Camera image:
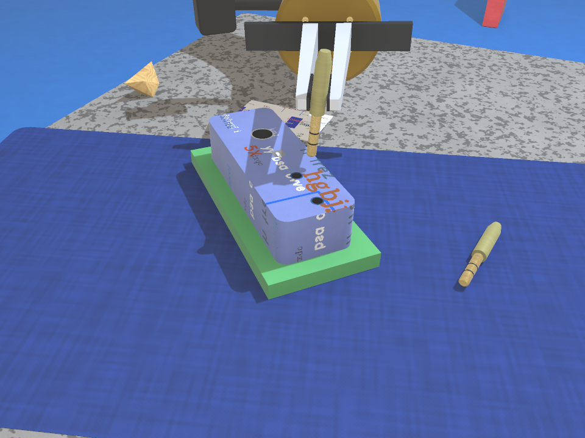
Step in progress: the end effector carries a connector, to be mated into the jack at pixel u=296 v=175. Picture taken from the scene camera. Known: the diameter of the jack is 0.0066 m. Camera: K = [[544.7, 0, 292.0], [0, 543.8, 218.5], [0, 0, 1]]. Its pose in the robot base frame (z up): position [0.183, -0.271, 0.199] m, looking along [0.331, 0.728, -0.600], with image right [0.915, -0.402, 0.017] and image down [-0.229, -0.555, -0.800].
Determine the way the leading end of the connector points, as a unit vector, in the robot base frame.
[-0.07, 0.04, -1.00]

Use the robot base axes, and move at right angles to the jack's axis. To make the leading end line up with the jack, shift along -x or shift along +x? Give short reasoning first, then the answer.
Move right ≈ -8.8 mm, along [0.90, -0.43, 0.00]
Move farther from the camera ≈ -10.0 mm, along [0.43, 0.90, 0.00]
x: -8.8 × 0.9 + -10.0 × 0.43 = -12.2 mm
Final answer: -x

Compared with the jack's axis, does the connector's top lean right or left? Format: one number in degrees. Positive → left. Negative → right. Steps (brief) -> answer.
Leading end at (311, 155)
50 mm back along its center line: (321, 82)
If it were straight, that would be at (314, 81)
The difference has a component of 6.8 px right
At about 1.7 px/mm, that's 6.8 / 1.7 = 4.0 mm
Its top leans asin(4.0 / 50) = 5° that way, so its leading end points left
Final answer: -5

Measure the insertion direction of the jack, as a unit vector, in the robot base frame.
[0.00, 0.00, -1.00]

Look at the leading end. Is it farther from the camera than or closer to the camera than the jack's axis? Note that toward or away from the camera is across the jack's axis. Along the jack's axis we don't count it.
Farther

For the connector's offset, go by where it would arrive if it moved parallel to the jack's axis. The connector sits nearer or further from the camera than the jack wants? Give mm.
Further, 10.0 mm.

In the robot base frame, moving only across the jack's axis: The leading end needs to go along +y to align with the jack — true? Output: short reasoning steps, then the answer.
Move right ≈ -8.8 mm, along [0.90, -0.43, 0.00]
Move farther from the camera ≈ -10.0 mm, along [0.43, 0.90, 0.00]
y: -8.8 × -0.43 + -10.0 × 0.9 = -5.2 mm
Final answer: No
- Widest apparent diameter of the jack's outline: 10 px
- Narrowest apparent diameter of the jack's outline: 6 px
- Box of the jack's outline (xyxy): [291, 172, 301, 178]
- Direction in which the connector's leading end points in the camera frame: [-0.10, 0.79, 0.60]
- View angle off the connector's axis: 60°
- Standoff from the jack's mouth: 9.7 mm
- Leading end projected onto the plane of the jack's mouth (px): (310, 168)
